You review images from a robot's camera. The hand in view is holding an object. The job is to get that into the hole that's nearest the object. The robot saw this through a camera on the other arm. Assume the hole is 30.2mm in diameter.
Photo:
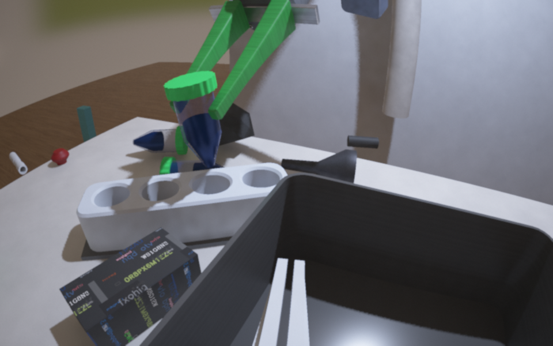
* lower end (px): (210, 165)
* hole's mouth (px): (210, 182)
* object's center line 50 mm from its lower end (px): (194, 103)
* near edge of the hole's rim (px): (211, 192)
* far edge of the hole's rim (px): (209, 172)
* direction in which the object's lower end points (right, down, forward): [0.11, 0.82, 0.56]
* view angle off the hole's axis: 59°
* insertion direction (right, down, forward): [-0.02, 0.87, 0.50]
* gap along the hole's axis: 13 mm
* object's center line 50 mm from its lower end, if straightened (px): (205, 101)
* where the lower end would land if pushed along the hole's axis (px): (211, 180)
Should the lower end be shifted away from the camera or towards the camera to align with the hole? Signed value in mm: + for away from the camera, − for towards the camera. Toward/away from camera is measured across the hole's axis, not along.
-3
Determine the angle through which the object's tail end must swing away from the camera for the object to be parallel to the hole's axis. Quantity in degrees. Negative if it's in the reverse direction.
+3
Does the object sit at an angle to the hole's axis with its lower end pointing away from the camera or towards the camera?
away
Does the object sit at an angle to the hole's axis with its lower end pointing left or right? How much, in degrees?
right, 9°
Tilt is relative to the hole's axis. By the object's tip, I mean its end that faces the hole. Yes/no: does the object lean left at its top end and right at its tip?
yes
